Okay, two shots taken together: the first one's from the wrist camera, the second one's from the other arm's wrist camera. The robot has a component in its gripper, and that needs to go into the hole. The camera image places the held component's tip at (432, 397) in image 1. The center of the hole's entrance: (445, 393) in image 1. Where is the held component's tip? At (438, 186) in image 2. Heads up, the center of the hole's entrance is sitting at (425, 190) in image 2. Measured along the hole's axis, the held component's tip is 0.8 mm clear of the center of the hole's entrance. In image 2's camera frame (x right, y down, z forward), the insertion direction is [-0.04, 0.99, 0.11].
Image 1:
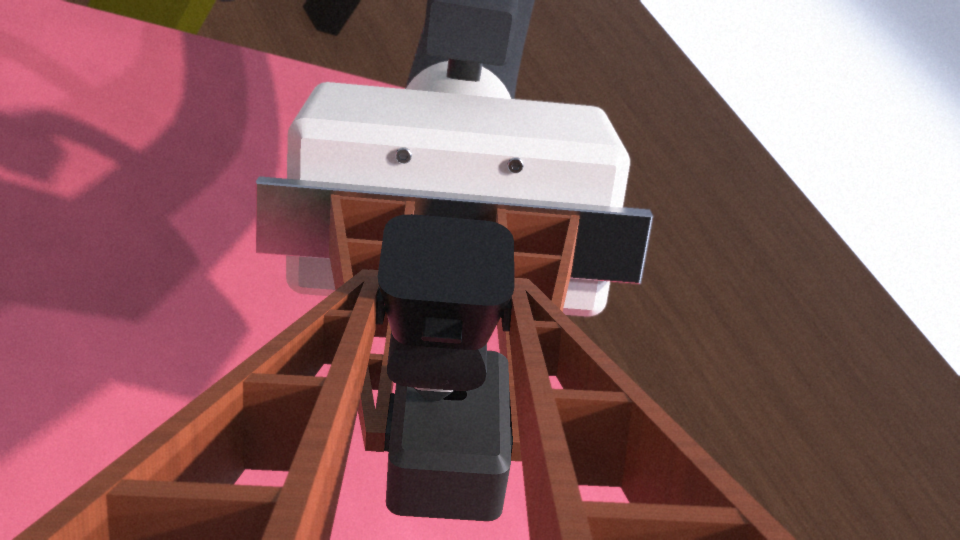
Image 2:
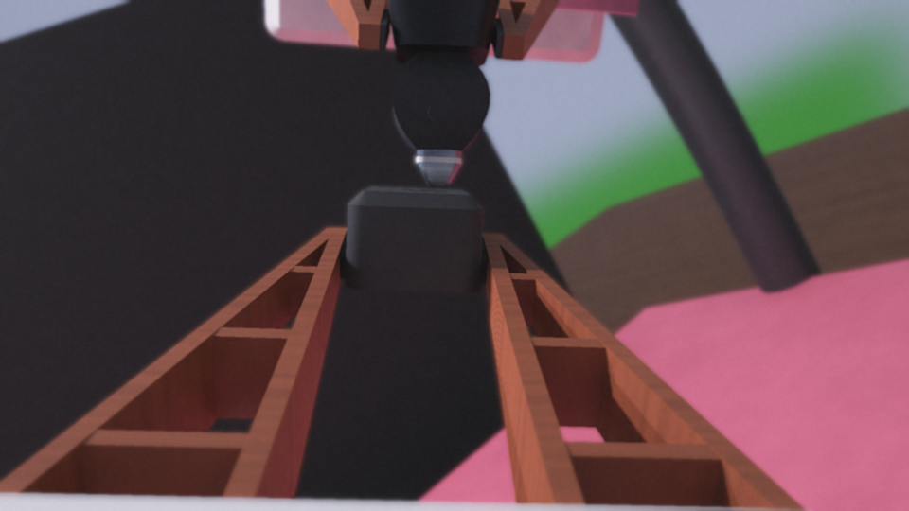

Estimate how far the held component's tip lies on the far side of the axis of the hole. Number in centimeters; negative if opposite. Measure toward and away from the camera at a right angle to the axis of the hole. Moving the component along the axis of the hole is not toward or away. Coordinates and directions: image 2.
0.22
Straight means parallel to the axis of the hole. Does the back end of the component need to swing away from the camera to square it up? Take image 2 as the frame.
No
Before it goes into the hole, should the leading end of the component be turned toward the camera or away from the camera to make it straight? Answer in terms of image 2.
away
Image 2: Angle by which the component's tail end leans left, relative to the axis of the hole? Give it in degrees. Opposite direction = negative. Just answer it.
0
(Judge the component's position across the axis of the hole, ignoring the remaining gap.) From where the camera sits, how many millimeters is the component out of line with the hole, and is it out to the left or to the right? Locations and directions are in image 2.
2.3 mm, to the right
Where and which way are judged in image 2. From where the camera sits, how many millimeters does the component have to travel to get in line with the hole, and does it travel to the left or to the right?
2.3 mm, to the left
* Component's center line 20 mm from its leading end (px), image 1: (440, 329)
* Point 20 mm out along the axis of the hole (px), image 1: (453, 314)
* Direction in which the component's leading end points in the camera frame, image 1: [-0.10, 0.69, 0.71]
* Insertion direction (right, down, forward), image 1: [-0.10, 0.79, 0.61]
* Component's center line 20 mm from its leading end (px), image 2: (441, 77)
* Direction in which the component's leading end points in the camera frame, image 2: [-0.03, 1.00, -0.03]
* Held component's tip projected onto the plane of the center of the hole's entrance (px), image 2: (437, 190)
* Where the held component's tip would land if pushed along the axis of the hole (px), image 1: (432, 400)
